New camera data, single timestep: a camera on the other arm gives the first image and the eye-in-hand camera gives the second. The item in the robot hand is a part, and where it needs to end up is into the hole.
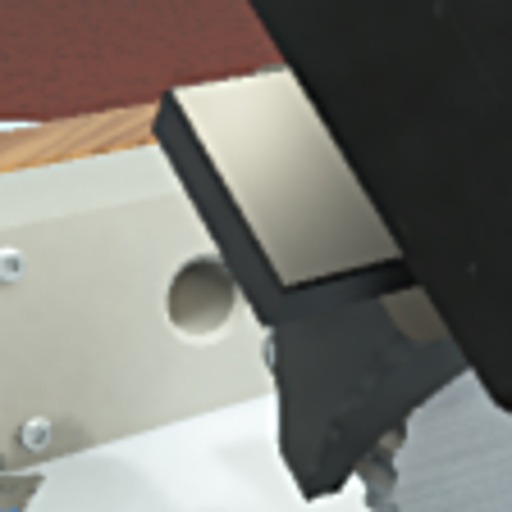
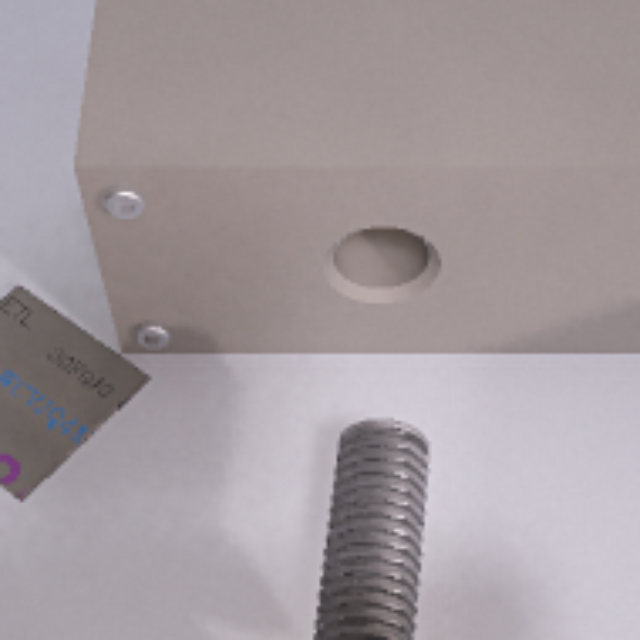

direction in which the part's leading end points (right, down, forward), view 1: [-0.49, -0.28, 0.82]
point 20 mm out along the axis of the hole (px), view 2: [384, 388]
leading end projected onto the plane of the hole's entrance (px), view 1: [206, 305]
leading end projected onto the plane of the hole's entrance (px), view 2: [381, 271]
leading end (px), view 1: [296, 345]
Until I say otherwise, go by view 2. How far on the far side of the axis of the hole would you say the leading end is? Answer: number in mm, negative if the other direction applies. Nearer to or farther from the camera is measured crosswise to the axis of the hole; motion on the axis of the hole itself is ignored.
1.0
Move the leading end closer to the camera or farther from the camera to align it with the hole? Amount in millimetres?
closer, 1.0 mm
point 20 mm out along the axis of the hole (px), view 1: [269, 328]
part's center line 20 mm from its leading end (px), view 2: [369, 584]
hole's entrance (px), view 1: [206, 299]
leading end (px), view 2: [385, 442]
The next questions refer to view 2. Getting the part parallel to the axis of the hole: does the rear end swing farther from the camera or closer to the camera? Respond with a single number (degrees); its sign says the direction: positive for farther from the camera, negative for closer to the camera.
1
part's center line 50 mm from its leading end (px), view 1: [473, 451]
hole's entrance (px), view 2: [381, 266]
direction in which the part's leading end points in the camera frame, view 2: [0.11, -0.87, 0.48]
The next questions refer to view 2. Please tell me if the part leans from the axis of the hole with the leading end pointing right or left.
right
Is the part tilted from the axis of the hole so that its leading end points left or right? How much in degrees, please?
right, 6 degrees
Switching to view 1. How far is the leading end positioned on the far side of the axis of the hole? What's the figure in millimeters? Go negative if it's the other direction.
0.6
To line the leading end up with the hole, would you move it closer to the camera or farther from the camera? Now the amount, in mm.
closer, 0.6 mm
